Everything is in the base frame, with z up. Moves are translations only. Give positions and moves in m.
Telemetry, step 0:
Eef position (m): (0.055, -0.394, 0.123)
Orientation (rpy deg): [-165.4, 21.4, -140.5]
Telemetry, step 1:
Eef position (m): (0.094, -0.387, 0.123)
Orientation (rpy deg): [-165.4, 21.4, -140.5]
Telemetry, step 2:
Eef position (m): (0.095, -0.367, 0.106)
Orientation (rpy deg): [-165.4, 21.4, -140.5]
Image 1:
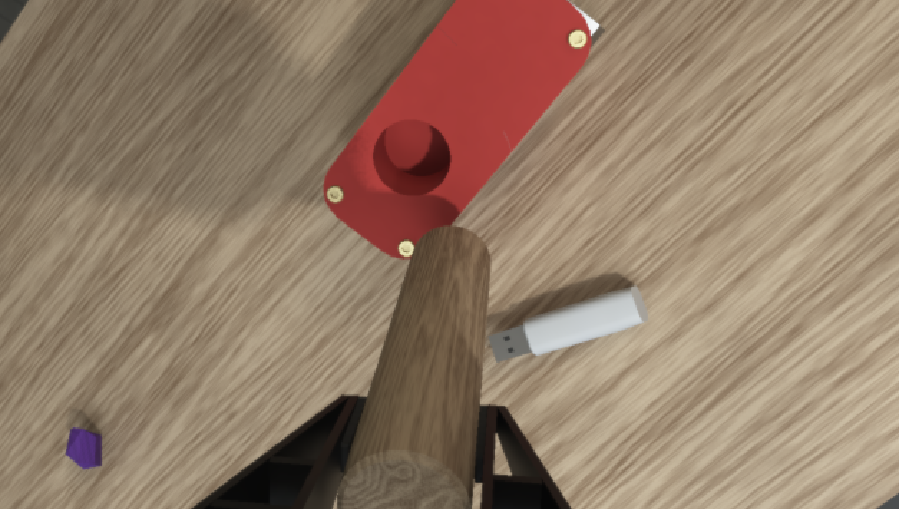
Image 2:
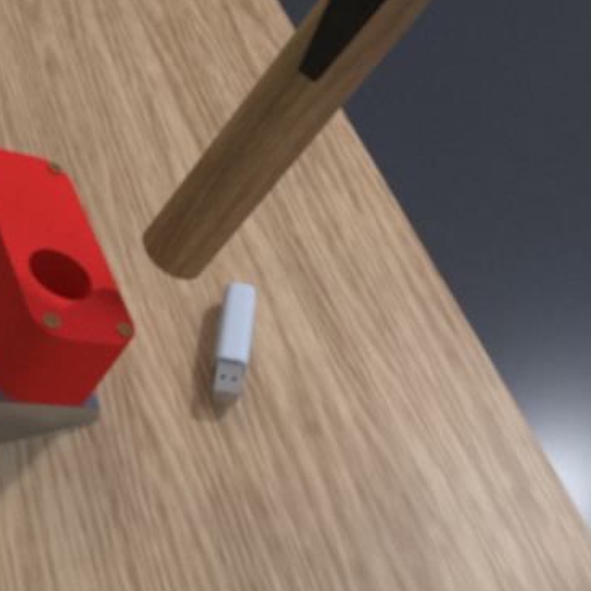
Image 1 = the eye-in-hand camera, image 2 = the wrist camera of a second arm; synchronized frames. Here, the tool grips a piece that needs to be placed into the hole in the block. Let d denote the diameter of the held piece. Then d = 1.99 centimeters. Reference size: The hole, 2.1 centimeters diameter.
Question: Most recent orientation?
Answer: [-165.4, 21.4, -140.5]
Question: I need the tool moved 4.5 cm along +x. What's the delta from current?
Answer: (0.045, 0.000, 0.000)
